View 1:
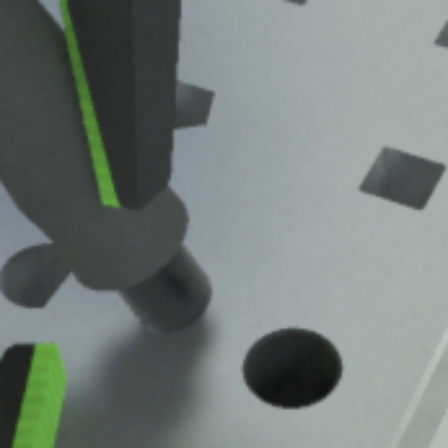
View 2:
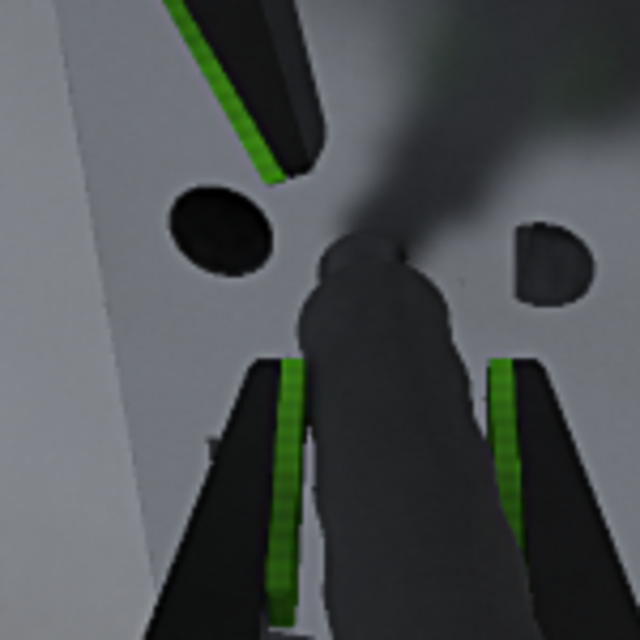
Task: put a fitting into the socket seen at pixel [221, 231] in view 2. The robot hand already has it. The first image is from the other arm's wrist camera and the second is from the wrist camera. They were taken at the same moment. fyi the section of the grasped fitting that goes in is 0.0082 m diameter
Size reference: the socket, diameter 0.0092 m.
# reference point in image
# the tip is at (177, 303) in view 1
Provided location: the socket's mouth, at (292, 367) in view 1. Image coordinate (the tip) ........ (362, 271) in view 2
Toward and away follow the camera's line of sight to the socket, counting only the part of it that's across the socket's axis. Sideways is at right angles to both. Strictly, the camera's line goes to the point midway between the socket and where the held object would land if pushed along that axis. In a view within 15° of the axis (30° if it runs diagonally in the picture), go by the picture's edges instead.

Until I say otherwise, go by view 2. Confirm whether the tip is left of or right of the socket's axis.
Right
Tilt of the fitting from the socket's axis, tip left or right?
Left
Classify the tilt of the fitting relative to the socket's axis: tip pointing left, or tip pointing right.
Left
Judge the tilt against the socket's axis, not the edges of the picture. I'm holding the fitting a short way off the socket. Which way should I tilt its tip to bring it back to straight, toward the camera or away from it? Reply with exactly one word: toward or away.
toward
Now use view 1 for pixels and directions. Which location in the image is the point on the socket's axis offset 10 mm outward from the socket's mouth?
(290, 304)
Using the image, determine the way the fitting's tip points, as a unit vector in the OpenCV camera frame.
[0.34, 0.64, 0.69]
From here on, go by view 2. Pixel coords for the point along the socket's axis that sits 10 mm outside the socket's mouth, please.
(183, 296)
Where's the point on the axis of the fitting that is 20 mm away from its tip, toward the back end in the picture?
(386, 389)
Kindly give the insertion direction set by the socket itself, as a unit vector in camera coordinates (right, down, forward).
[0.22, -0.54, 0.81]
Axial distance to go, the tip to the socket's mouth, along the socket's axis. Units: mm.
1.9 mm
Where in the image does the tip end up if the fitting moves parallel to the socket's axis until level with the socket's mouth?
(367, 259)
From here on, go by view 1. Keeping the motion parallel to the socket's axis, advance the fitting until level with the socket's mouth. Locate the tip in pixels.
(178, 314)
